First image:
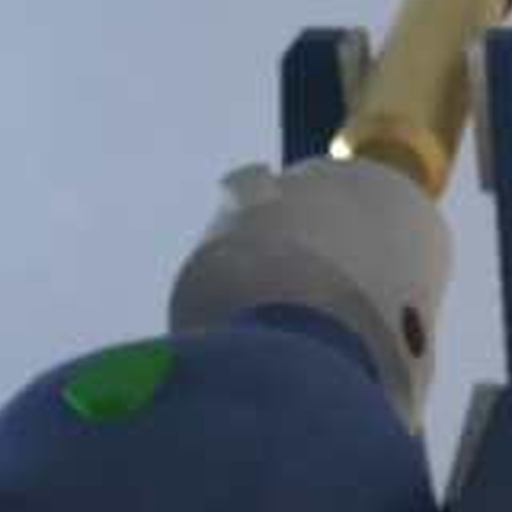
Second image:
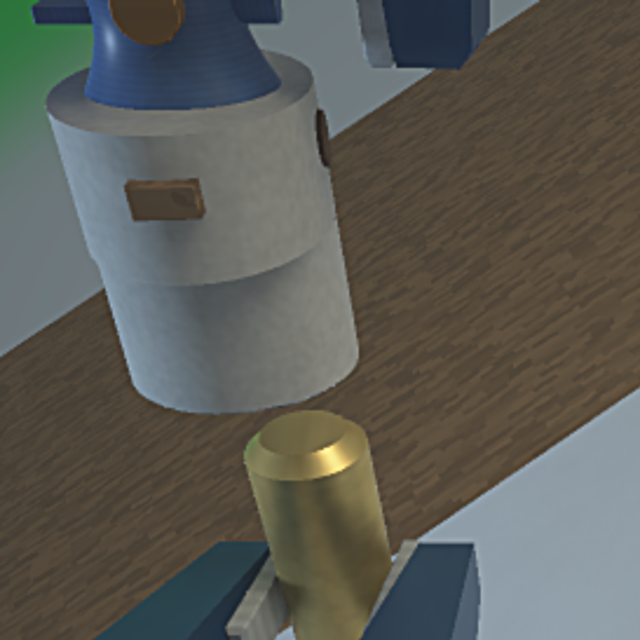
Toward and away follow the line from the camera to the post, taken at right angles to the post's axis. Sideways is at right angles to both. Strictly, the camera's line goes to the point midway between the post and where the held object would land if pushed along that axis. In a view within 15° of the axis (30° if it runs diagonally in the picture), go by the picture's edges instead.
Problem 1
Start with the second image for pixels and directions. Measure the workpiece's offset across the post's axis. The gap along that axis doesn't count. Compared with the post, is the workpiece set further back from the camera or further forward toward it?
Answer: Further forward
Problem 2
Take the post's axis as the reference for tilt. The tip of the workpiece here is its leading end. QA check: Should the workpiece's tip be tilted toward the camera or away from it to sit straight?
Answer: The tip should be tilted 3° away from the camera.
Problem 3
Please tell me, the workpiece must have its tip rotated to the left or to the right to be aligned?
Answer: To the right.
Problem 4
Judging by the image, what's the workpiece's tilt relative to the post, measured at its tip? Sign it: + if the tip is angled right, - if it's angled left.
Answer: -2°
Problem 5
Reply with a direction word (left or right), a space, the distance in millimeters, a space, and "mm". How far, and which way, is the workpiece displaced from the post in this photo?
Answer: left 2.7 mm
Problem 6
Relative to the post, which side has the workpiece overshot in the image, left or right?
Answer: Left
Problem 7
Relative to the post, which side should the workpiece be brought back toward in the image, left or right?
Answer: Right
